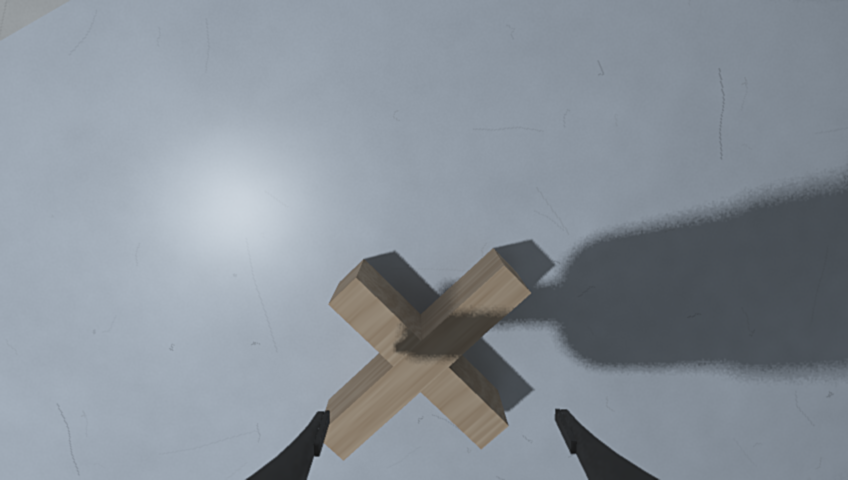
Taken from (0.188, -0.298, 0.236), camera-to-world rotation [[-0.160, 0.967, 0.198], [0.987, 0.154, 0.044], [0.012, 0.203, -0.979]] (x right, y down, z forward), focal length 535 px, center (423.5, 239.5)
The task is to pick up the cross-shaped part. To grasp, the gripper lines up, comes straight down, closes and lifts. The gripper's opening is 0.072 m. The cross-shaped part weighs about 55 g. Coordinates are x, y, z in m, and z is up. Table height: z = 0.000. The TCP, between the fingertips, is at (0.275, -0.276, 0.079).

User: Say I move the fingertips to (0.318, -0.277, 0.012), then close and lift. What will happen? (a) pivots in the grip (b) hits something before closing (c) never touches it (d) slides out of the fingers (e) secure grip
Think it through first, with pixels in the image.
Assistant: Open fingertips: (339, 422) and (496, 421)
Their height above the table: 0.012 m
Way in: a finger hits the cross-shaped part at (332, 450).
Answer: b

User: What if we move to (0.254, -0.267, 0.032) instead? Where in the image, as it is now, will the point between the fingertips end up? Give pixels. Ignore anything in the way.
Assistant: (467, 309)

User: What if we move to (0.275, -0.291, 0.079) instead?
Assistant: (396, 408)

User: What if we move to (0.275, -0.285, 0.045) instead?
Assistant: (415, 365)

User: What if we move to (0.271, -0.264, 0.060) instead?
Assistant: (473, 382)
